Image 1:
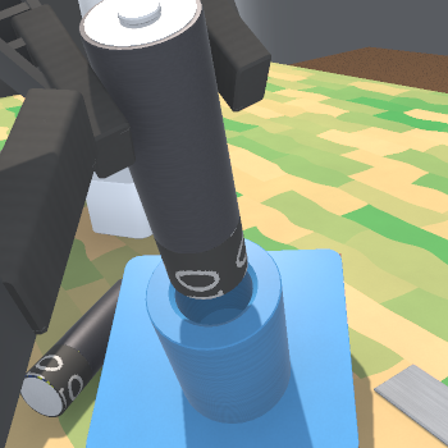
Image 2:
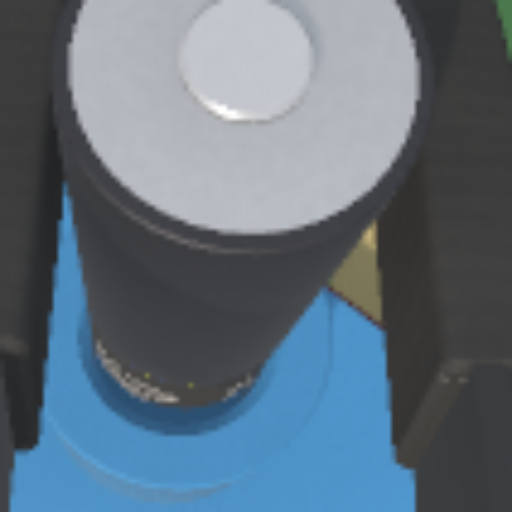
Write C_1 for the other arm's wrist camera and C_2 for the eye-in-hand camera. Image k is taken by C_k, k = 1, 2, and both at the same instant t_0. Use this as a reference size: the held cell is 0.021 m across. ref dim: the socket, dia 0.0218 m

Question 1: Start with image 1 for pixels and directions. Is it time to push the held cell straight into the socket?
Yes. It's lined up and straight, so slide it straight in.
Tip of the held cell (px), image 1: (207, 265)
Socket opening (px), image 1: (212, 287)
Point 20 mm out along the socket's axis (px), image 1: (200, 241)
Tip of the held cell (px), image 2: (183, 316)
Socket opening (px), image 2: (180, 334)
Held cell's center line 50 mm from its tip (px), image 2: (218, 179)
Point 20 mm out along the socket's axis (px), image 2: (190, 299)
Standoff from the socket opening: 10.0 mm
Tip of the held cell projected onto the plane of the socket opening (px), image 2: (179, 332)
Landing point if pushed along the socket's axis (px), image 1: (213, 287)

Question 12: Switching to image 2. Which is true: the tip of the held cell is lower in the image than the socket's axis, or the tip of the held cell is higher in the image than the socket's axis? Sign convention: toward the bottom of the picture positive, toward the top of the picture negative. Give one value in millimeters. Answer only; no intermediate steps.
-0.3

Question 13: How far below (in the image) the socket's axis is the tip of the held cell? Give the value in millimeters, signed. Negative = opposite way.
-0.3

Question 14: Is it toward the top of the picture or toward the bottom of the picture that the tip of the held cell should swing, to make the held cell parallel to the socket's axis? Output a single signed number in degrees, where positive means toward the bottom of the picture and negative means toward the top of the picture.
0.3
